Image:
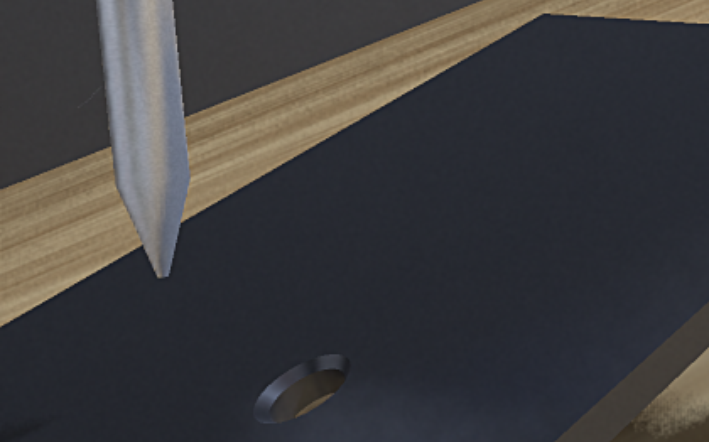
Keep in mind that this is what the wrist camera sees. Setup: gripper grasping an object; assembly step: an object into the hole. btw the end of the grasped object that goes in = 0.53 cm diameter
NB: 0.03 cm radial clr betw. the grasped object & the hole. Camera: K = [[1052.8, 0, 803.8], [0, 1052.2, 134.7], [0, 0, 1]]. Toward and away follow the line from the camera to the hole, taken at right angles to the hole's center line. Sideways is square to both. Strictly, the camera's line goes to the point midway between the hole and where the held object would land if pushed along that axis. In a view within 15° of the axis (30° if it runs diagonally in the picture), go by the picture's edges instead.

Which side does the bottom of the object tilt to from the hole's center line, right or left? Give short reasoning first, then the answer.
Bottom at (163, 276)
20 mm back along its center line: (138, 33)
If it were straight, that would be at (17, 62)
The difference has a component of 119.8 px right
At about 14.84 px/mm, that's 119.8 / 14.84 = 8.1 mm
Its rear end leans asin(8.1 / 20) = 24° that way, so its bottom points left
So: Left
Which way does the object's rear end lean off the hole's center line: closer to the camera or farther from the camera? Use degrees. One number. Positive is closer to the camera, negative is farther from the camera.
-11
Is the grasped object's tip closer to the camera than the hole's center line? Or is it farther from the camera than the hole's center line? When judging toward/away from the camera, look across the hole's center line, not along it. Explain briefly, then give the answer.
Bottom at (163, 276), hole at (302, 387)
Gap along the axis ≈ 7.7 mm
Pushed straight in, it lands at (211, 347)
Its miss has a component of 81.2 px farther from the camera
Scale that way ≈ 5.35 px/mm
Offset = 81.2 / 5.35 = 15.2 mm
So: Farther
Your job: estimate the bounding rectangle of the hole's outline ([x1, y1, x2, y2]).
[263, 361, 340, 415]
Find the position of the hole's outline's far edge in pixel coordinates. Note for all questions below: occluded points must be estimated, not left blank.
(292, 373)
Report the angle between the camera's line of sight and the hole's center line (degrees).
62 deg
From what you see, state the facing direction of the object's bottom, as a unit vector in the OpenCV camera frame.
[0.06, 1.00, 0.07]
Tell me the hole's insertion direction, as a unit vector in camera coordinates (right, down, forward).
[0.27, 0.85, 0.45]
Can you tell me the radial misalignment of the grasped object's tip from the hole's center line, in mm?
15.7 mm
